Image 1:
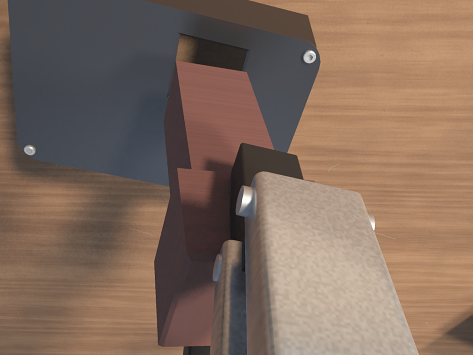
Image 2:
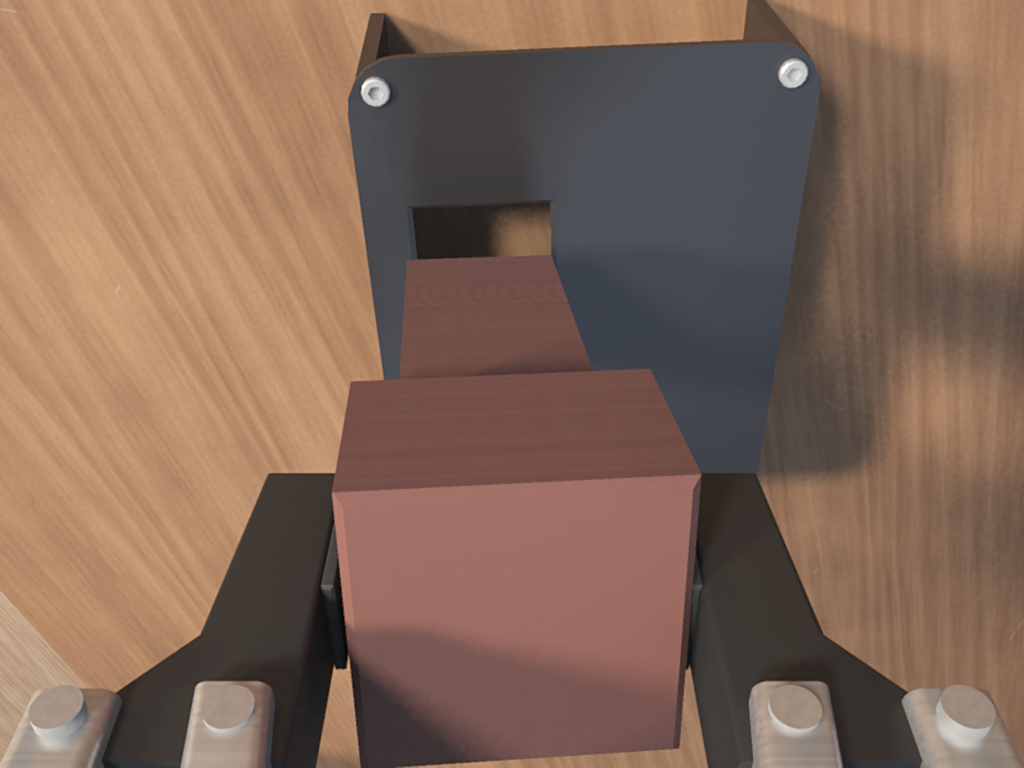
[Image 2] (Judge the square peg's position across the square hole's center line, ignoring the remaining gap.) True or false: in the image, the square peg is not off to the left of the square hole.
False

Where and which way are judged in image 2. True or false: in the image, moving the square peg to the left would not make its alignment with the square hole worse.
False

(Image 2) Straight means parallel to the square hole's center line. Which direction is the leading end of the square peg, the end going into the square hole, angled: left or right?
left

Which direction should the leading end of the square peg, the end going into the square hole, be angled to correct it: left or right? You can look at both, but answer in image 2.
right

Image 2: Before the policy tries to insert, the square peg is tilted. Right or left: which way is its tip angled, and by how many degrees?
Left, 2.2 degrees

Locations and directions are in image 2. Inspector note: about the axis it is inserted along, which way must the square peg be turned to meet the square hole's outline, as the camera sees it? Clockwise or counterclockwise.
counterclockwise

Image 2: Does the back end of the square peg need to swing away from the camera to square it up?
Yes

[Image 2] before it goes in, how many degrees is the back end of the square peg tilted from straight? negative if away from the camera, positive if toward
+12.2°

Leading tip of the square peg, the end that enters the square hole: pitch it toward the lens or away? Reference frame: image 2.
Toward the lens
